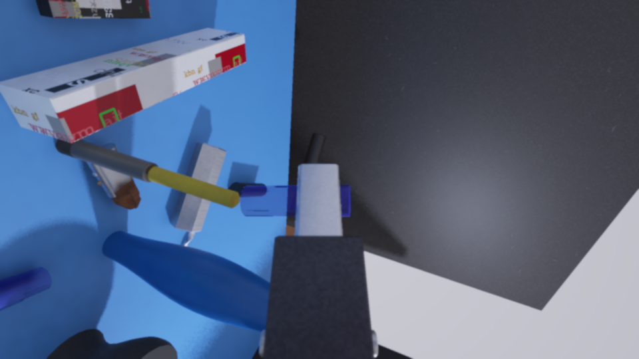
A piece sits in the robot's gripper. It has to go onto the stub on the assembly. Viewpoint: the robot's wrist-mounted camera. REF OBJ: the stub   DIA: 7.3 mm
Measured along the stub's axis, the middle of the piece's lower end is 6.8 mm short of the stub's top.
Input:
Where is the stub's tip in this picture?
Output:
(237,201)

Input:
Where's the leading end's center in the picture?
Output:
(245,200)

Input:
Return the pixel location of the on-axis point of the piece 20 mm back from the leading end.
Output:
(294,201)

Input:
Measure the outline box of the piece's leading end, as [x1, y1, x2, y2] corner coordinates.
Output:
[239, 185, 251, 216]

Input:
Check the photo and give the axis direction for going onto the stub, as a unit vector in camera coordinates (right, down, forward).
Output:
[-0.93, -0.26, 0.26]

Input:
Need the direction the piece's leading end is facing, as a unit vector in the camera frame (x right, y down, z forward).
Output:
[-0.99, 0.01, 0.15]

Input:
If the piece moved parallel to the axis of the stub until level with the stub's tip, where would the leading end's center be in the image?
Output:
(231,196)

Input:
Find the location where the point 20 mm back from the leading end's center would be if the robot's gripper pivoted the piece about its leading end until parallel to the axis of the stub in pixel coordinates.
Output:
(291,215)

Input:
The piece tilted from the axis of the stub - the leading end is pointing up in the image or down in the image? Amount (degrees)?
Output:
17.0 degrees down

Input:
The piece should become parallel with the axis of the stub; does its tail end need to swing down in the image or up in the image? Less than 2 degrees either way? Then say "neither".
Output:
down

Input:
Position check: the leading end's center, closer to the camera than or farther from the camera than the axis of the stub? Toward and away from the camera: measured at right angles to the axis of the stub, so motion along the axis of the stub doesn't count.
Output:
closer

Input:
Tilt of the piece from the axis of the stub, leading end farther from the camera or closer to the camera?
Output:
closer
